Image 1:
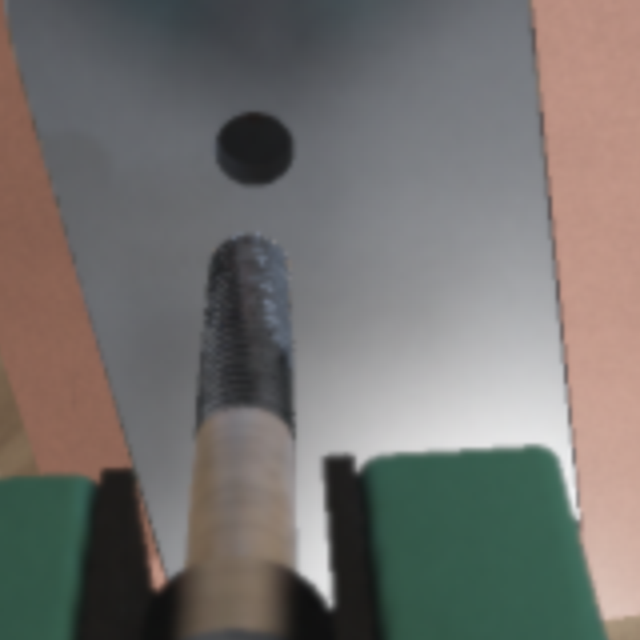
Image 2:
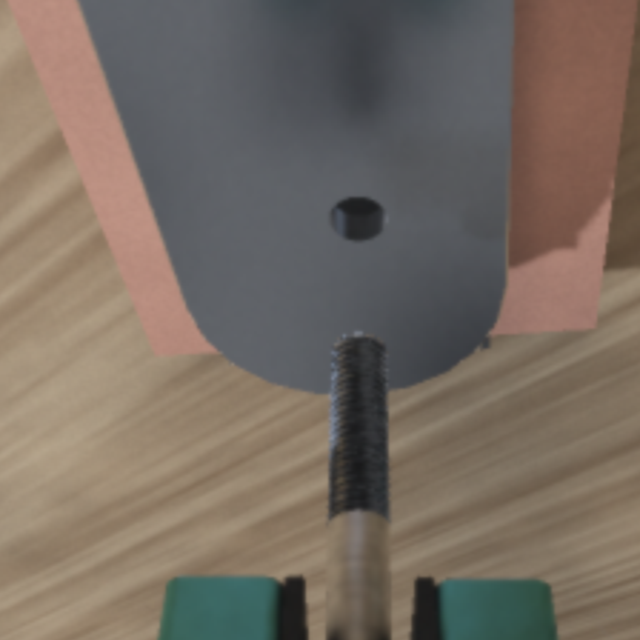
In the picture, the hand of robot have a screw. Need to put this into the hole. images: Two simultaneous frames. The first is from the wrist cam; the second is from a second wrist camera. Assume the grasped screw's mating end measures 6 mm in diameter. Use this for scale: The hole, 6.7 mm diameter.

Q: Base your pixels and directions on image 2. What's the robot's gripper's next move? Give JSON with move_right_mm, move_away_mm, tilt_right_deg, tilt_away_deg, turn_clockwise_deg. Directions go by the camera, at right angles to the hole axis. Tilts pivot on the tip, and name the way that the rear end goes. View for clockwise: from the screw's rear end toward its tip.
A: {"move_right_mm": -0.3, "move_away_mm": 0.2, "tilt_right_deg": 0, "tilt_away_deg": 0, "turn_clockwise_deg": 0}
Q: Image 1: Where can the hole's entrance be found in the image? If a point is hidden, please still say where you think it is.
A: [254, 149]
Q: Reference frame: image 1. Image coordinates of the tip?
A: [249, 268]
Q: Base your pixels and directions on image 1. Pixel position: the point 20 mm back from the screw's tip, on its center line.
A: [244, 430]
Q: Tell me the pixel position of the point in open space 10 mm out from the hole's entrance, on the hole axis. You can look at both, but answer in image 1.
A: [253, 202]
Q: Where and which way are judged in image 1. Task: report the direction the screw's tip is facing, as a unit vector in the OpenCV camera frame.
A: [0.02, -0.51, 0.86]
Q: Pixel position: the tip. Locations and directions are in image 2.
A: [359, 350]
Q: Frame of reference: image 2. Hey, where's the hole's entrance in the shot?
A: [358, 219]
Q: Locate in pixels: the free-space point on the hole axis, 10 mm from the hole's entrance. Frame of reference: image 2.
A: [357, 280]
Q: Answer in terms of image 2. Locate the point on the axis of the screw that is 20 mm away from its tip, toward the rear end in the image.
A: [358, 510]
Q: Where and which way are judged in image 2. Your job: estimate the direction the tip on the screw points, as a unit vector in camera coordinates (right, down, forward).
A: [-0.02, -0.83, 0.55]
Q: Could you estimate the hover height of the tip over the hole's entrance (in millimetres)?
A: 20.5
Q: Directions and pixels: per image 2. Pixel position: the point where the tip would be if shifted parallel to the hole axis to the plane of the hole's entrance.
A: [360, 218]
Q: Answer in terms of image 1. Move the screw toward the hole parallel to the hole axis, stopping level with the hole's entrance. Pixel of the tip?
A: [251, 152]
